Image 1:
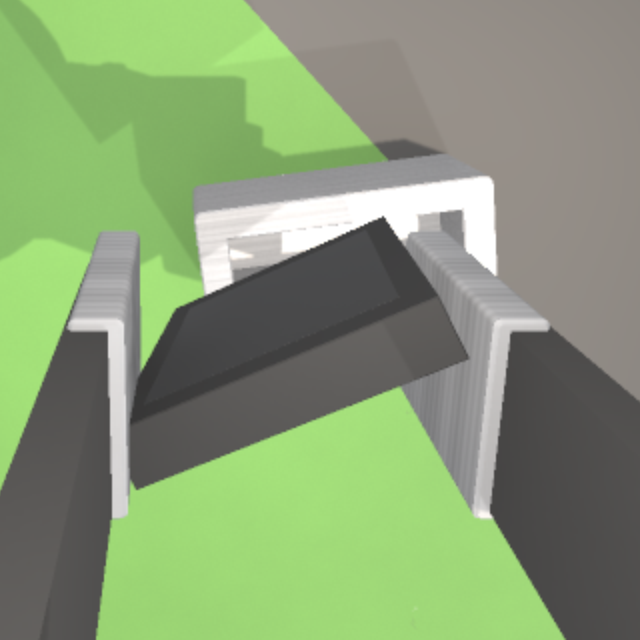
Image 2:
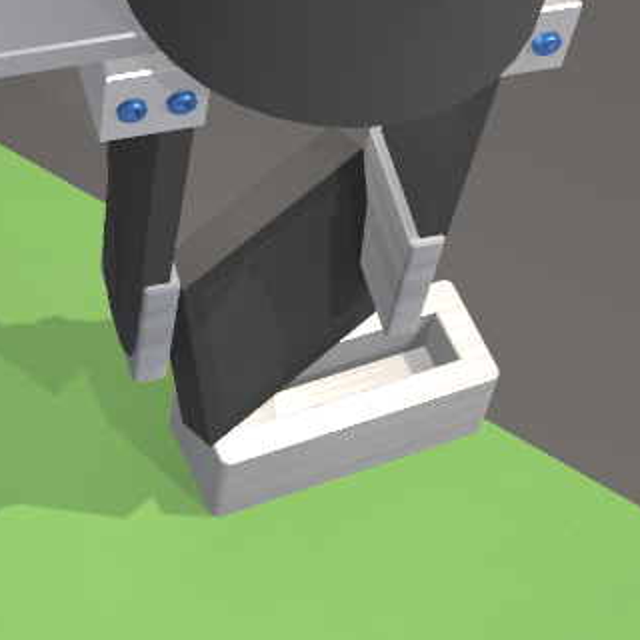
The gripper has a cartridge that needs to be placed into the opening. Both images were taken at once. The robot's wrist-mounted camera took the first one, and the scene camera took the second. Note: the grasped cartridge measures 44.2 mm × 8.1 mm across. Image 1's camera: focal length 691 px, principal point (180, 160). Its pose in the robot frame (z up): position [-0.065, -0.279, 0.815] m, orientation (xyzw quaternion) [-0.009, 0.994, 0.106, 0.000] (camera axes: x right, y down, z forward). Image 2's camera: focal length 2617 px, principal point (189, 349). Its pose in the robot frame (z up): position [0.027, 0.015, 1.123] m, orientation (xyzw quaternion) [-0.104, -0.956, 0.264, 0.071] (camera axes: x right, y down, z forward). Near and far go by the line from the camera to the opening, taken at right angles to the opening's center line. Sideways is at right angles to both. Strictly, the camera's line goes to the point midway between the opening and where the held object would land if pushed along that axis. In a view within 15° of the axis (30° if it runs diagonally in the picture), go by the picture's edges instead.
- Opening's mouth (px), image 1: (347, 252)
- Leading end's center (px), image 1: (285, 282)
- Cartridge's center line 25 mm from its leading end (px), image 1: (283, 325)
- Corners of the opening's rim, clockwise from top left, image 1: (228, 240), (463, 210), (465, 265), (235, 293)
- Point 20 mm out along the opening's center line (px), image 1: (374, 291)
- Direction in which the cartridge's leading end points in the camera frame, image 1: [0.16, -0.10, 0.98]
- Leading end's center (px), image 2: (280, 367)
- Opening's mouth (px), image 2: (339, 368)
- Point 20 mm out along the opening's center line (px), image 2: (352, 315)
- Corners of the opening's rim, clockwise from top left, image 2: (217, 379), (434, 311), (459, 358), (240, 428)
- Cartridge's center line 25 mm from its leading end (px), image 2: (270, 291)
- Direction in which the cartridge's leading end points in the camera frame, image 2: [0.10, 0.57, 0.81]
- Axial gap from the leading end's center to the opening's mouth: 9.7 mm
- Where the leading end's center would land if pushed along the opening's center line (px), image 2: (275, 392)
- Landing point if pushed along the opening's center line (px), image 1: (278, 264)
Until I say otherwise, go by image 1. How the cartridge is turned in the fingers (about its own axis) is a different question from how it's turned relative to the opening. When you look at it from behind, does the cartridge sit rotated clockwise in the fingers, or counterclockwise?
counterclockwise
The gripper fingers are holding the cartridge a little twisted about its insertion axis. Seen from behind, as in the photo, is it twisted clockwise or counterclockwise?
Counterclockwise
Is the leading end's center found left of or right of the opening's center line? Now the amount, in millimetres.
13.6 mm left
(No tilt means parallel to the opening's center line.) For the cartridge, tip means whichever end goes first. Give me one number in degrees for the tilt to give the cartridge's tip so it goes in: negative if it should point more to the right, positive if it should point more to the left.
+5°
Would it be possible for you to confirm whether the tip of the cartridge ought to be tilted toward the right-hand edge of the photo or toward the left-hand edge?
It ought to be tilted toward the left-hand edge.
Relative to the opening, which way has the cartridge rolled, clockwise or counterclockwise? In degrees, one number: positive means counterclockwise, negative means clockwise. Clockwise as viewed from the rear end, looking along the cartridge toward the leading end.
20
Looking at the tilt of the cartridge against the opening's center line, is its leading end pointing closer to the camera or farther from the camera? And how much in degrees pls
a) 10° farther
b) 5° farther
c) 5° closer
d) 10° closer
a
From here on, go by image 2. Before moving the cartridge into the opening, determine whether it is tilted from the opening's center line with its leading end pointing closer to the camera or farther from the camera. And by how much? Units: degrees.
1° closer
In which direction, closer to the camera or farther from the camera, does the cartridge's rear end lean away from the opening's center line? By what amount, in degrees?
1° farther
